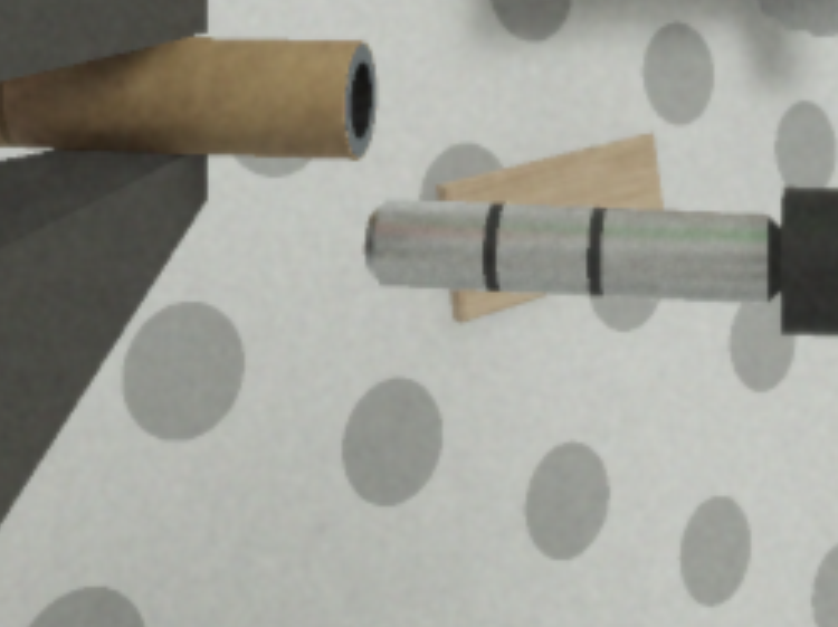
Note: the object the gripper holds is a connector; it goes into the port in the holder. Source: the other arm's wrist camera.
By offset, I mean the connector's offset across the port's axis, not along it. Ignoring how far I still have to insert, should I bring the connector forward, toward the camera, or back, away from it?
I should bring it back.
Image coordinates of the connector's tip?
(372, 241)
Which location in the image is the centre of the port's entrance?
(361, 100)
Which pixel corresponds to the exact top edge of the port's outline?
(363, 61)
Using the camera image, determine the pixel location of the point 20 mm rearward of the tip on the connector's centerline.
(641, 253)
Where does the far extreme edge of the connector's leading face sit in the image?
(380, 240)
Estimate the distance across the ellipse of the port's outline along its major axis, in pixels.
79
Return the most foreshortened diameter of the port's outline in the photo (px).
22
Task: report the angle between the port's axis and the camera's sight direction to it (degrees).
74.1
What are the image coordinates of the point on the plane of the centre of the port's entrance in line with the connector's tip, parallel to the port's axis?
(284, 237)
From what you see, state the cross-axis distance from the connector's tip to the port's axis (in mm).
22.0
